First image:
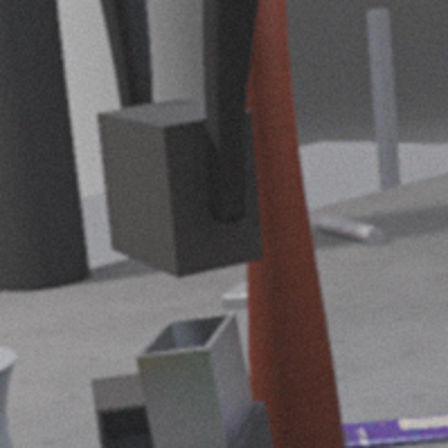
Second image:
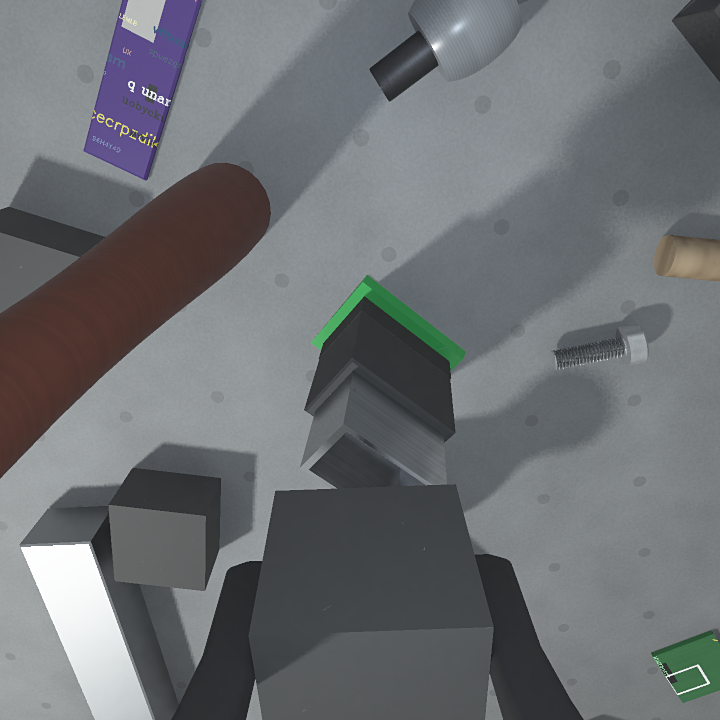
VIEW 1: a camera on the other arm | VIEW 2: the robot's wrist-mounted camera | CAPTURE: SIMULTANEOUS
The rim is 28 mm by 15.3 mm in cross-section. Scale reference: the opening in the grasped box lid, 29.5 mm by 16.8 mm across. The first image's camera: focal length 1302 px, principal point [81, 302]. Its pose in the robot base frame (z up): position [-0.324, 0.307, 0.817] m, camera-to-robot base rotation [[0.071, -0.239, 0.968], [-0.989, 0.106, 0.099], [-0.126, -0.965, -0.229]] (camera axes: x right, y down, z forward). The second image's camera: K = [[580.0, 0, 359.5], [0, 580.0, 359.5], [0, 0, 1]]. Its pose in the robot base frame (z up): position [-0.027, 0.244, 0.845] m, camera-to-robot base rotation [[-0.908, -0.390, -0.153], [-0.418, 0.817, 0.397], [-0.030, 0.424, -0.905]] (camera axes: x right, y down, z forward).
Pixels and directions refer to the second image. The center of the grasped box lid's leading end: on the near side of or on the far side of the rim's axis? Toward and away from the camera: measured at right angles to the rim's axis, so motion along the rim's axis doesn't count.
Near side

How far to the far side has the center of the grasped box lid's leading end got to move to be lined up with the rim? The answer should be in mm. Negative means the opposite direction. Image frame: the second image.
3.0

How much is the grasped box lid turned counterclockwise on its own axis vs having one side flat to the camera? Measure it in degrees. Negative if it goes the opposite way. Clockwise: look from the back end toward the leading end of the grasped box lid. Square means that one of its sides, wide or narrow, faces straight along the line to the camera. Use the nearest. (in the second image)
-0.1

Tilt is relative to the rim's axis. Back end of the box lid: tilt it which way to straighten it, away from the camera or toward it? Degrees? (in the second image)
Away from the camera, 4.2°

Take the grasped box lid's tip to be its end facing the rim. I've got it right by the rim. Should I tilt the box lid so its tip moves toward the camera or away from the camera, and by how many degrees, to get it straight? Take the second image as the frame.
Tip toward the camera, 4.2°

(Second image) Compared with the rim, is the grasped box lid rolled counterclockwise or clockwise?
Counterclockwise

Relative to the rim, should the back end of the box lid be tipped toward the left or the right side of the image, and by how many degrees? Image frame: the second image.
Toward the left side, 5.5 degrees
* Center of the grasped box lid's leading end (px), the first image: [184, 255]
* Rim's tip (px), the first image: [187, 333]
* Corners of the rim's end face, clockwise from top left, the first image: [168, 320], [235, 311], [208, 348], [135, 357]
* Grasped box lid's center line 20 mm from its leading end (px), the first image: [175, 161]
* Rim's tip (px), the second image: [373, 481]
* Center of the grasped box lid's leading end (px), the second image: [366, 528]
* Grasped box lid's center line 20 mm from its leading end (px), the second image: [370, 618]
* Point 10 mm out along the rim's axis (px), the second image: [370, 515]
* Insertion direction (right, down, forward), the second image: [0.09, -0.49, 0.87]
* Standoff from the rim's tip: 16.4 mm
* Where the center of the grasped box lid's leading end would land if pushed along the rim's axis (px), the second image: [372, 470]
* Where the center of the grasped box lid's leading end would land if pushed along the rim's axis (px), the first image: [199, 329]
